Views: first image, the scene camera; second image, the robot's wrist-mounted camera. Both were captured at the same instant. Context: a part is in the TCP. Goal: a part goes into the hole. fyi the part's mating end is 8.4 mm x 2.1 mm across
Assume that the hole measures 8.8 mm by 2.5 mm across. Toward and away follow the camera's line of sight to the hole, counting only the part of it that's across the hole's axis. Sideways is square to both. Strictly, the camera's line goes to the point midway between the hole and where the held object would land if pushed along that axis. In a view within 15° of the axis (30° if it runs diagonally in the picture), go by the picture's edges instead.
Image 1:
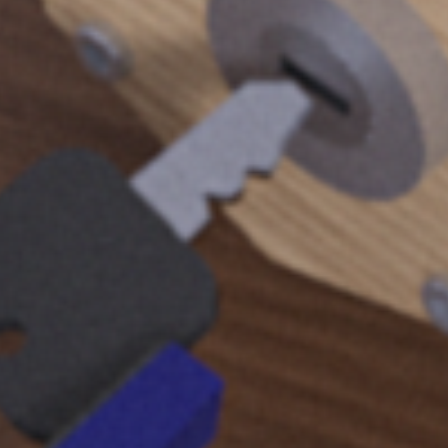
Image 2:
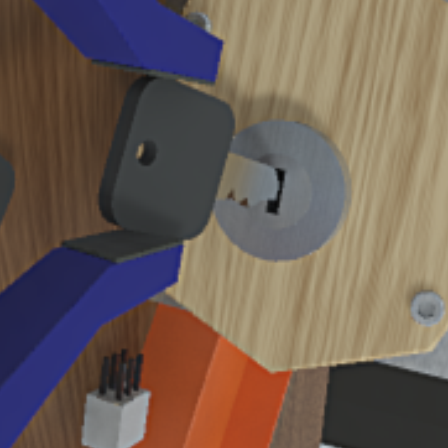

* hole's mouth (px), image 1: (314, 85)
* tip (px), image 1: (302, 95)
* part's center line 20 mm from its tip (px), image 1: (143, 229)
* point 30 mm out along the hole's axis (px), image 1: (107, 270)
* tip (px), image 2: (272, 191)
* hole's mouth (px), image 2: (275, 191)
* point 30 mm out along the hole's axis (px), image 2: (215, 202)
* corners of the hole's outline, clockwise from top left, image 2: (273, 167), (286, 170), (277, 215), (265, 212)
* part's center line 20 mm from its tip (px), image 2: (208, 171)
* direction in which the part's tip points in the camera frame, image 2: [0.47, 0.12, 0.87]
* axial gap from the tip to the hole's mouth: 2 mm
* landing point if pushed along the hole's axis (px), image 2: (275, 190)
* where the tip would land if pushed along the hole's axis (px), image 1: (314, 85)
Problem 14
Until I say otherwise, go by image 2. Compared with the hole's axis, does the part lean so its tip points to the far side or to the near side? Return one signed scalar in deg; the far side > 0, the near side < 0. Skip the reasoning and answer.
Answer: -13
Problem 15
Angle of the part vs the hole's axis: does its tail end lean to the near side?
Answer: no
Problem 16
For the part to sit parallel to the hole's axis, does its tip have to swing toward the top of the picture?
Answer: yes
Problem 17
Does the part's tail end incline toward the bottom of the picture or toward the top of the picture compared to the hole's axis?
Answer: up
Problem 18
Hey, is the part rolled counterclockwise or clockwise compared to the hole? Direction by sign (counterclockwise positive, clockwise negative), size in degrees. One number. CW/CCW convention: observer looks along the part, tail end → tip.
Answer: -1
